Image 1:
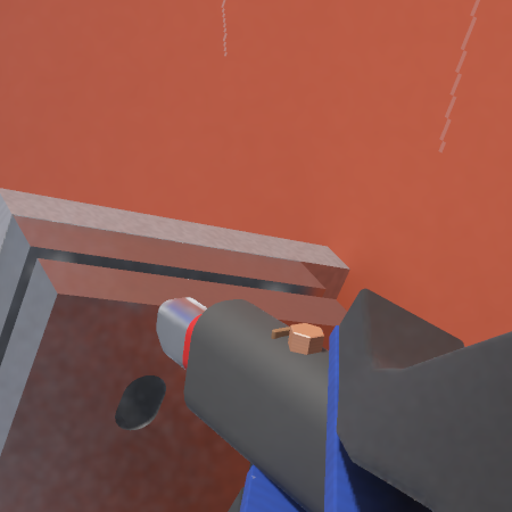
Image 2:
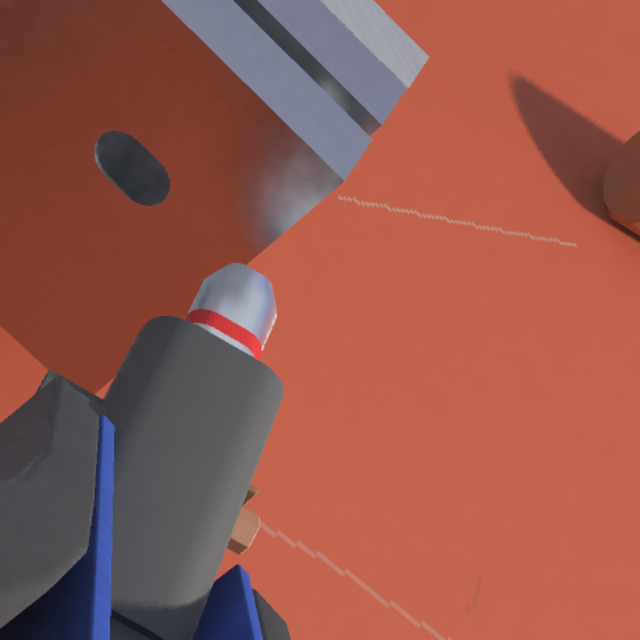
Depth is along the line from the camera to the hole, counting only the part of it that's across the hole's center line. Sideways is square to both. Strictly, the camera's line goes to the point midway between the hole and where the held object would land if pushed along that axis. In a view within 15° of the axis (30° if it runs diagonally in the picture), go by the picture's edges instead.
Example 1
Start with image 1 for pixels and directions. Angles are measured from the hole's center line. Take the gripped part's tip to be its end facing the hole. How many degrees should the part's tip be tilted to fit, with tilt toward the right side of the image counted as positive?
12°
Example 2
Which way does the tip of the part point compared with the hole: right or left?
Left
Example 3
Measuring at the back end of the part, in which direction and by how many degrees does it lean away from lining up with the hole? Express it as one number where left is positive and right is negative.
-12°
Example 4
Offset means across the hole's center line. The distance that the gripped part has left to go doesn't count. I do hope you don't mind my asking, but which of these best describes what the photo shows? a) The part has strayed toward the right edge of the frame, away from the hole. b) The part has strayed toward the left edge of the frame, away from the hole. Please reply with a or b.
a
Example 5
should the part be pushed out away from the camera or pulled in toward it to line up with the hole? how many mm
pushed out away from the camera, 12.3 mm
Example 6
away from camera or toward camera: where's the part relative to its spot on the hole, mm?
toward camera, 12.3 mm
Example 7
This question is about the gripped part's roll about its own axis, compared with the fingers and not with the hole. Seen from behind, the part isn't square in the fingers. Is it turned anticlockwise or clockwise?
anticlockwise
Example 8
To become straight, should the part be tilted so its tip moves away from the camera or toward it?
It should be tilted so its tip moves toward the camera.
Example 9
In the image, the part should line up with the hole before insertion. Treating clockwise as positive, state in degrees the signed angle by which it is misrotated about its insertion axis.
-10°
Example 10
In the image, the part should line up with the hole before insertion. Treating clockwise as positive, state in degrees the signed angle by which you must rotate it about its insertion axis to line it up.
+10°
